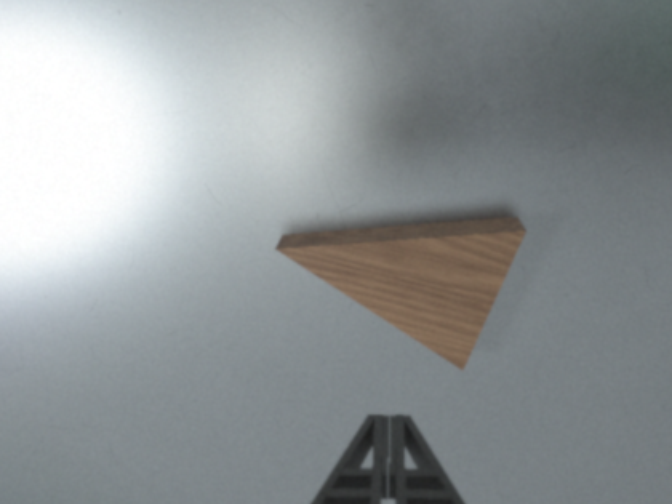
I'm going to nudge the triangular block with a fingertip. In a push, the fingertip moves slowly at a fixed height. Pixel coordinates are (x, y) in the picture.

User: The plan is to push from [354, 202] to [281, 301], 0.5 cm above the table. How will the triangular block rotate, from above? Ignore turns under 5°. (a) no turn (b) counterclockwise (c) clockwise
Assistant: b
